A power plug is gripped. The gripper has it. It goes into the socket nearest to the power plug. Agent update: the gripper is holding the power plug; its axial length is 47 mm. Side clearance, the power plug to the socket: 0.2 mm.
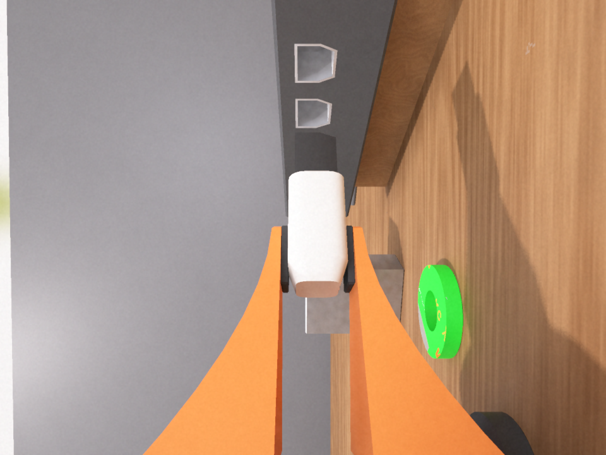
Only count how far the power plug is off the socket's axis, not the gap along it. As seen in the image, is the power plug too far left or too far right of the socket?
Too far left

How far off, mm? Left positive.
0.7 mm

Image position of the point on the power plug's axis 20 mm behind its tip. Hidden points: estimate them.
(315, 202)

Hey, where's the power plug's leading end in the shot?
(314, 147)

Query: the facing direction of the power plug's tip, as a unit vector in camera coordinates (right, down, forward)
[0.00, -0.90, 0.43]

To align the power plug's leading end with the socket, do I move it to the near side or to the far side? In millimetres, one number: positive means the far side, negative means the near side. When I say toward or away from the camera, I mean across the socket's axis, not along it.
1.1

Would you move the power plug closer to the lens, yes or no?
No

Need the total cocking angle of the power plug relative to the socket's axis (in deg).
0.0
